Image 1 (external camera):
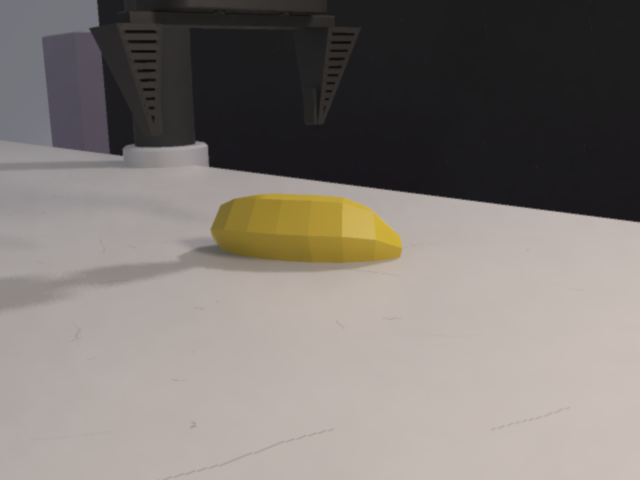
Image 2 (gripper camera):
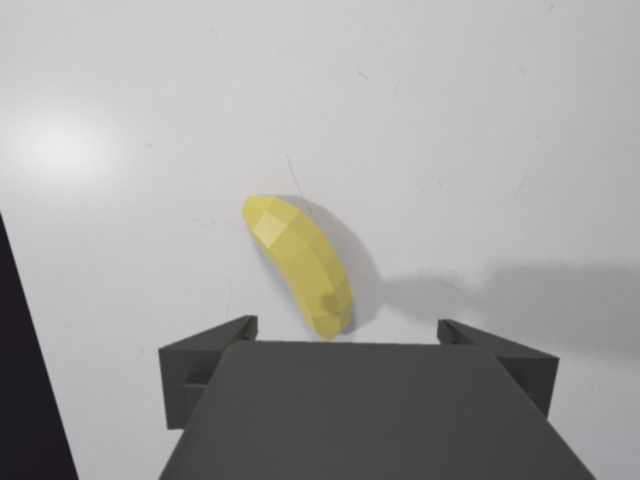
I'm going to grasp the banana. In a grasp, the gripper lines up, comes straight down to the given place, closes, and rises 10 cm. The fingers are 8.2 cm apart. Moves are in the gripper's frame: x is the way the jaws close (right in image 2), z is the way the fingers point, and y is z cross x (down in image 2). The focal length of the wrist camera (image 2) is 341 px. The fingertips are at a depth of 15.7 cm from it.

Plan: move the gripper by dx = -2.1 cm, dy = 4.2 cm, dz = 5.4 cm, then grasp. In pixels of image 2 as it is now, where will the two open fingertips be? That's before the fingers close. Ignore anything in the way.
(245, 342) and (372, 345)

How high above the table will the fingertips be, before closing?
1.0 cm

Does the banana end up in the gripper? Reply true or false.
false

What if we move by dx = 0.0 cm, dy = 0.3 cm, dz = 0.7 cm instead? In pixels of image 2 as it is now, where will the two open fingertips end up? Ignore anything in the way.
(261, 322) and (431, 326)

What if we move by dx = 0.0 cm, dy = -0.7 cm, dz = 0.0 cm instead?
(257, 310) and (438, 314)

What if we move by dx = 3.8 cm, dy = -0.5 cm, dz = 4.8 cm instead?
(338, 278) and (477, 281)
